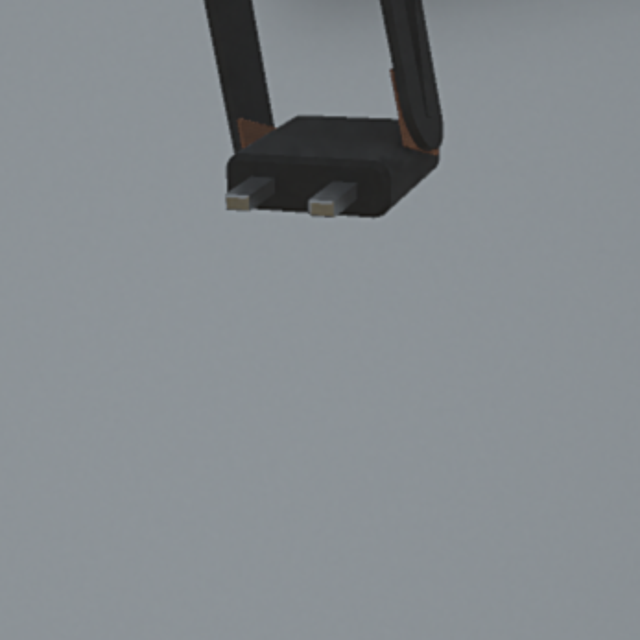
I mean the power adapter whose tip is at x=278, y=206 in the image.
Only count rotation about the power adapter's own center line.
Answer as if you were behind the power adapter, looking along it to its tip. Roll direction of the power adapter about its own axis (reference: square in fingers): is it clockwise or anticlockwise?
Anticlockwise
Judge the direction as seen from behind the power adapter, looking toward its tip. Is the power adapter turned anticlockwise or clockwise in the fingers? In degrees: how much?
Anticlockwise, 18.8°
